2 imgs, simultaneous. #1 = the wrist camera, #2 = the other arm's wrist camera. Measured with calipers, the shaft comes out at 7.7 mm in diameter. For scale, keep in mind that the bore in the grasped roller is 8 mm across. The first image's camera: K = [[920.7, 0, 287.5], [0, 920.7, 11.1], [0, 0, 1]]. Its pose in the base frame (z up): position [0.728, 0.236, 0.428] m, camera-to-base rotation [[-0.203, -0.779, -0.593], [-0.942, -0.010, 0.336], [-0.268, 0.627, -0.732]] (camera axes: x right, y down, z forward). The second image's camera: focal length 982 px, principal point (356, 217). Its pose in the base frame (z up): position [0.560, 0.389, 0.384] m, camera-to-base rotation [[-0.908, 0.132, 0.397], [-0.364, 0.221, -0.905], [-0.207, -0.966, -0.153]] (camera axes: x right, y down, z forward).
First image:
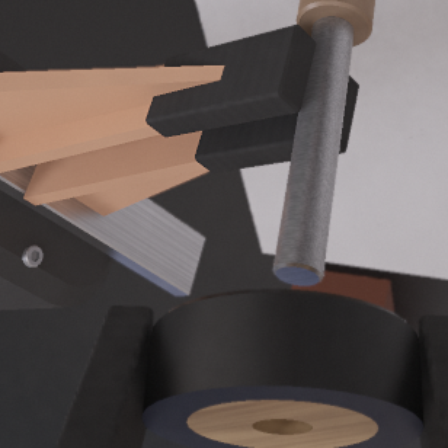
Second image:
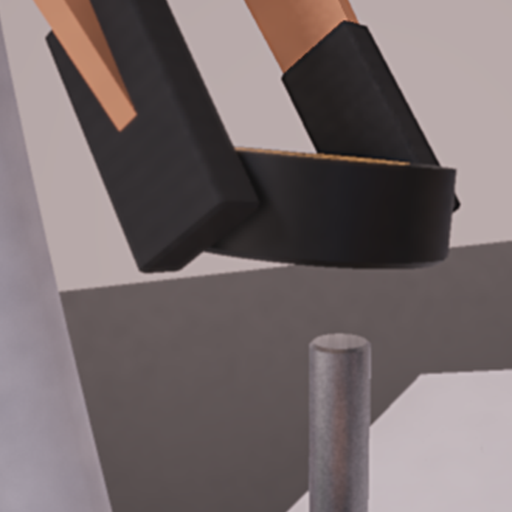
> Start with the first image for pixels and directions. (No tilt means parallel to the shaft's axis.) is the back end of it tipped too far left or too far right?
right

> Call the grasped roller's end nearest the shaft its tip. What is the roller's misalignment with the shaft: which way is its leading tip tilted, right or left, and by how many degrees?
Left, 7 degrees

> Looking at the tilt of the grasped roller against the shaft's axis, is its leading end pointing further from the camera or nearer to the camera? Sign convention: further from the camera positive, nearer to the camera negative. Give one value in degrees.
-1

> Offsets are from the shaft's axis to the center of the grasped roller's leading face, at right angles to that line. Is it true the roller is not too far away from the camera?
Yes

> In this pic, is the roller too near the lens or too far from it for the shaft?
Too near
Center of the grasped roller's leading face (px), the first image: (285, 336)
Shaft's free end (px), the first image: (297, 276)
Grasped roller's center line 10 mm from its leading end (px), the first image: (282, 412)
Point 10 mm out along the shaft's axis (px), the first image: (287, 341)
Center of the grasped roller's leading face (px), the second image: (303, 247)
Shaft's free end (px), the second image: (340, 341)
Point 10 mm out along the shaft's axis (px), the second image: (340, 263)
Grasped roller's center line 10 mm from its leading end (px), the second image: (310, 169)
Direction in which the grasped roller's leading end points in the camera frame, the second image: [-0.09, 0.99, 0.08]
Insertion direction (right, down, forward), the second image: [-0.01, 0.99, 0.16]
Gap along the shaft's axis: 11.3 mm
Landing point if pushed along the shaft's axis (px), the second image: (303, 333)
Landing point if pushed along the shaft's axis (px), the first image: (296, 260)

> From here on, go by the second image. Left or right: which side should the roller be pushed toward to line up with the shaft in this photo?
right

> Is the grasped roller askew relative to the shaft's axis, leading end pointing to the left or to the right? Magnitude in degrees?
5° left

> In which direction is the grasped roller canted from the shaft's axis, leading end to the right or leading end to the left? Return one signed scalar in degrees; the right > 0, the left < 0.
-5

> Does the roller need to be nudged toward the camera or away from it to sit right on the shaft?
Toward it
